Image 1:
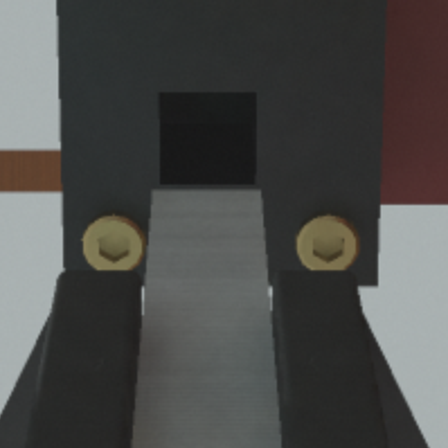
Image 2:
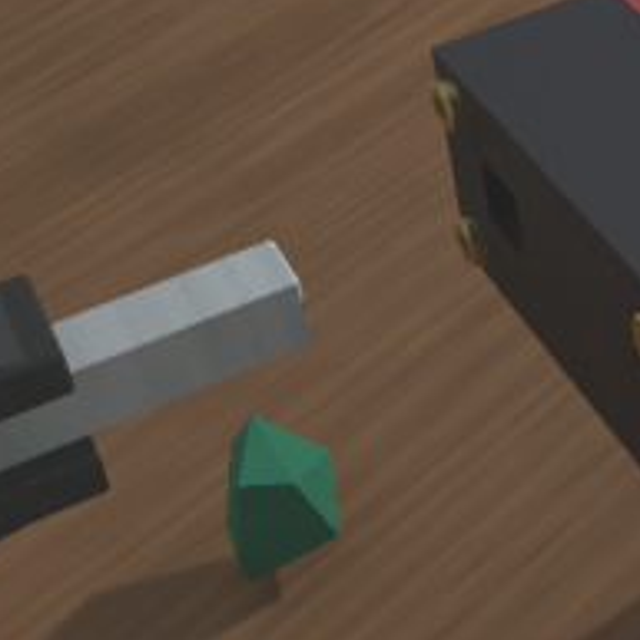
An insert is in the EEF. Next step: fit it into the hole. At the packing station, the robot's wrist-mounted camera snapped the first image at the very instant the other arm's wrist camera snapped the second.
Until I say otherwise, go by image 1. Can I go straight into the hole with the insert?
Yes. It's lined up and straight, so guide it straight in.
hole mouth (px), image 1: (207, 139)
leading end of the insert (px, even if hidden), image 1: (206, 238)
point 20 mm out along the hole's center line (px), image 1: (208, 207)
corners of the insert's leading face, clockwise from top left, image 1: (158, 193), (254, 193), (254, 282), (159, 282)
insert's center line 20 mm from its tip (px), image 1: (206, 332)
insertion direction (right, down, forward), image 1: [0.00, -0.32, 0.95]
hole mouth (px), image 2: (502, 208)
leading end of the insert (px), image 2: (293, 290)
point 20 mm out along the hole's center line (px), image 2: (355, 266)
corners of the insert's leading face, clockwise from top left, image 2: (275, 244), (299, 282), (312, 336), (288, 297)
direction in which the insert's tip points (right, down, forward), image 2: [0.88, -0.34, 0.34]
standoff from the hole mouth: 28.1 mm
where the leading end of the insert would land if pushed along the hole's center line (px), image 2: (502, 207)
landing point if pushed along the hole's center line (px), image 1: (206, 138)

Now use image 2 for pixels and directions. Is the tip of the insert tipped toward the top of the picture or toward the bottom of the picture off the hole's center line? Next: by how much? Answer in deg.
0 degrees
